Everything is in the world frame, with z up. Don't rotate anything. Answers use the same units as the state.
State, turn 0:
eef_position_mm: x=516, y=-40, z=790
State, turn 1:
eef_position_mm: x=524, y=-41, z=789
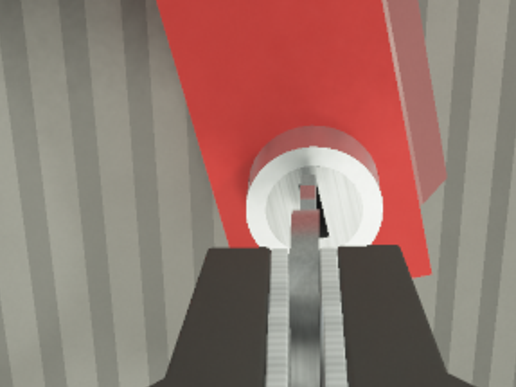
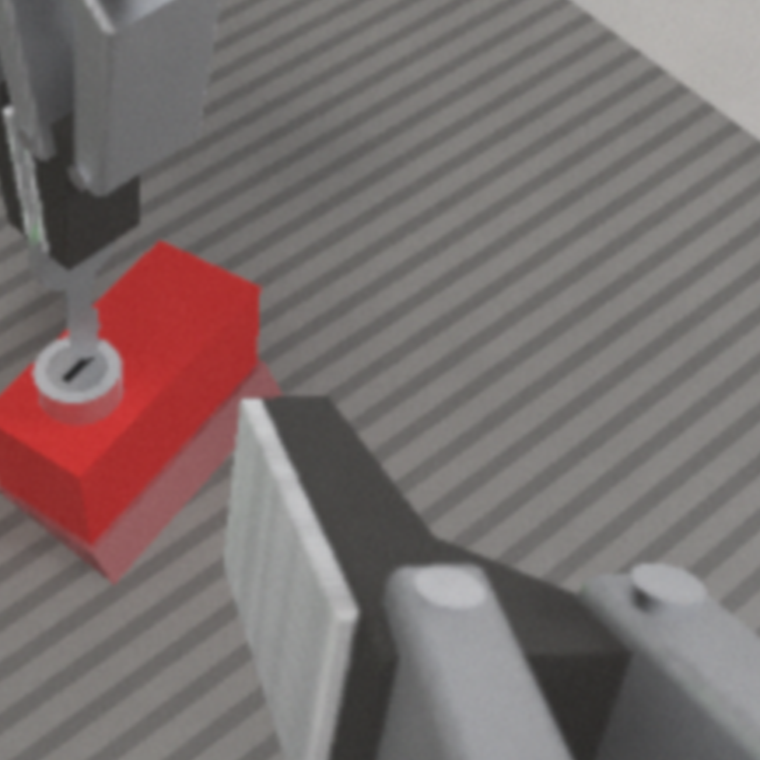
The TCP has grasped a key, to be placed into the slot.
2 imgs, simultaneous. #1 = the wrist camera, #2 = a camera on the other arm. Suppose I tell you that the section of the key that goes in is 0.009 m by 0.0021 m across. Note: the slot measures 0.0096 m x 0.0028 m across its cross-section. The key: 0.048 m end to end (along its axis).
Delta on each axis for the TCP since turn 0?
x=8, y=-1, z=-1
